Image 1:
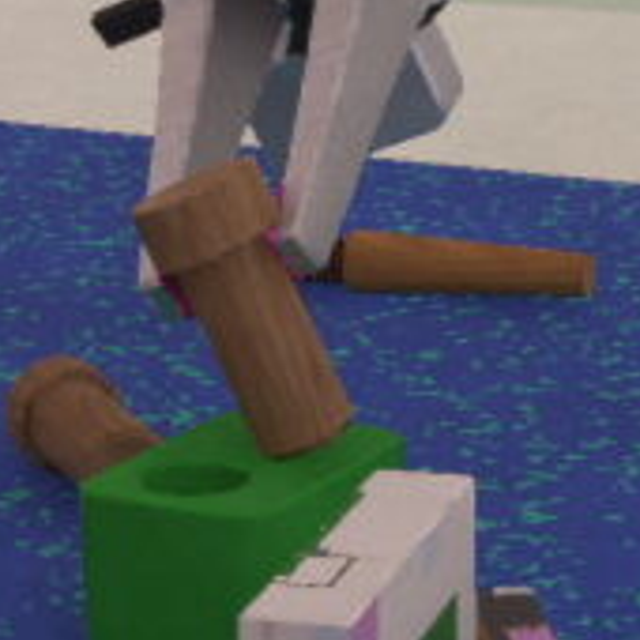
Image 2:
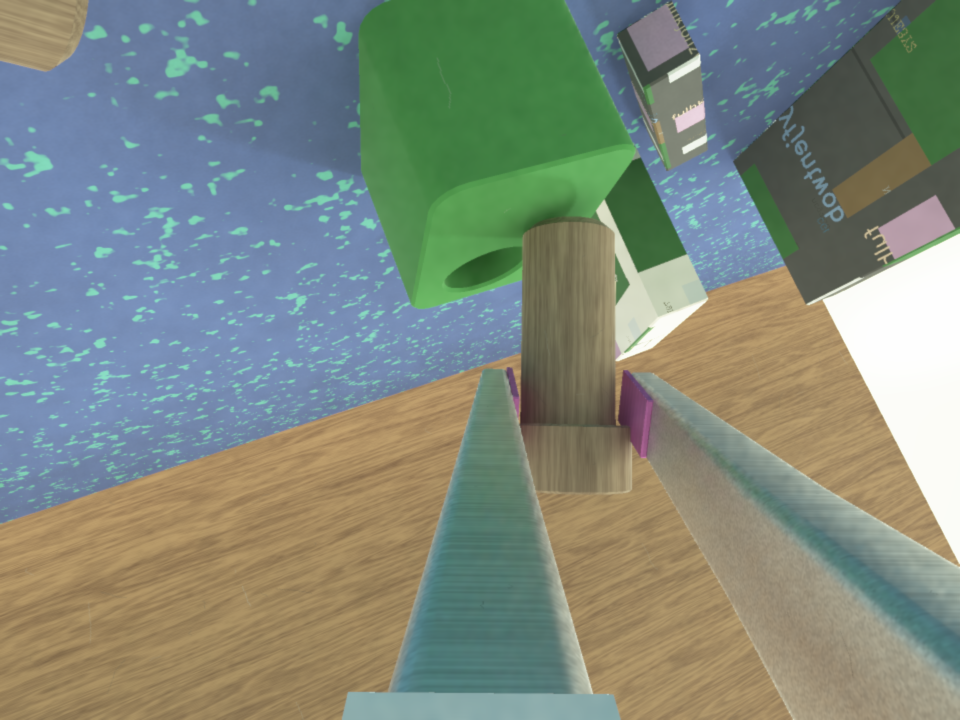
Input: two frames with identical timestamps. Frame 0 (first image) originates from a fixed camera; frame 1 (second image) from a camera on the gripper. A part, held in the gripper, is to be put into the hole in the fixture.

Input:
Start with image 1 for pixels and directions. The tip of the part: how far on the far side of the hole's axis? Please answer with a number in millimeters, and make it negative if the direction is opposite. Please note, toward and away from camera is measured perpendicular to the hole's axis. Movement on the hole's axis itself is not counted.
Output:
11
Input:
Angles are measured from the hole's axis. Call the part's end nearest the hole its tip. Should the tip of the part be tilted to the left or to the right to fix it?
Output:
The tip should be tilted to the left.
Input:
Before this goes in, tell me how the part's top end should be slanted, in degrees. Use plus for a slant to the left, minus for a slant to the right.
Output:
-23°
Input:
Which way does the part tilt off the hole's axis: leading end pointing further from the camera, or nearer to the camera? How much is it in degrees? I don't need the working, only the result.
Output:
3° nearer
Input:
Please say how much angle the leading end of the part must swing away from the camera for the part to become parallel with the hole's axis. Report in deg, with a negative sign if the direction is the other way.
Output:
3
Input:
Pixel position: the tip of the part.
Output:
(310, 441)
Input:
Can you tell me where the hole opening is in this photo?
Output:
(194, 477)
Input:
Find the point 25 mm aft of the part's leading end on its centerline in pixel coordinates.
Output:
(262, 336)
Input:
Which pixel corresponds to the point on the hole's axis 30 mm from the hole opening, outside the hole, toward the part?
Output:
(189, 338)
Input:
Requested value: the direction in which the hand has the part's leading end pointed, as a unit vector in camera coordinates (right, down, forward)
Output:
[0.41, 0.90, 0.17]
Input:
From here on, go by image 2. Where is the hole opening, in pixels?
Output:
(486, 270)
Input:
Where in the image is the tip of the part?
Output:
(568, 229)
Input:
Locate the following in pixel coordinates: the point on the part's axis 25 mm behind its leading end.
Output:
(567, 332)
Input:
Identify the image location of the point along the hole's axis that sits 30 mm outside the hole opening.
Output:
(528, 373)
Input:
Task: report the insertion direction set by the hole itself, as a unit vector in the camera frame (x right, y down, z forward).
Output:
[-0.36, -0.91, 0.19]
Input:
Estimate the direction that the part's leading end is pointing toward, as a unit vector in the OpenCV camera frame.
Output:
[0.02, -0.99, 0.11]
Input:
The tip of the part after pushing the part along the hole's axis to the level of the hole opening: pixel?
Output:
(562, 216)
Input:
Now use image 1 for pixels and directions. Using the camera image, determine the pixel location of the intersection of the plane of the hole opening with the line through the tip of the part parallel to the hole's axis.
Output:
(311, 457)
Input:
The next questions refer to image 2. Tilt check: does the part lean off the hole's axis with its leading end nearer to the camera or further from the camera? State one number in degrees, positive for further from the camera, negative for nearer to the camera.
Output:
0
